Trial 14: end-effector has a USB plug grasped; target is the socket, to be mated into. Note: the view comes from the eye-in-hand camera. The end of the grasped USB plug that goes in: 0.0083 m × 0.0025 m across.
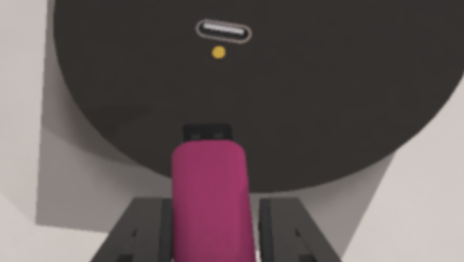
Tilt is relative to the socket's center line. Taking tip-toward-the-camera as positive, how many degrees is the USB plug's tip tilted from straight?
1.5 degrees
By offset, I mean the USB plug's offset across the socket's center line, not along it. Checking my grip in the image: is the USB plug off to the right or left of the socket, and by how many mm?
Left, 3.4 mm
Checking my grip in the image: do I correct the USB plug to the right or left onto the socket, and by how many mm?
Right, 3.4 mm
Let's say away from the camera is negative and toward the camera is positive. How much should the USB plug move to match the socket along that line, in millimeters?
+11.0 mm
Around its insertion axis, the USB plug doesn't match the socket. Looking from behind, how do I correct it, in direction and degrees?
Clockwise by 11.6°
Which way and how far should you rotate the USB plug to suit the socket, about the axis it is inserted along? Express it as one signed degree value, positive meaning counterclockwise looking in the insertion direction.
-11.6°
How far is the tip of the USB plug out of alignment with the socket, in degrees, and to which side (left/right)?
1.8 degrees, left
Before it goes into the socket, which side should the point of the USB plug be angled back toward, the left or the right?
It should be angled back toward the right.
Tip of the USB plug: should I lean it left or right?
Right.
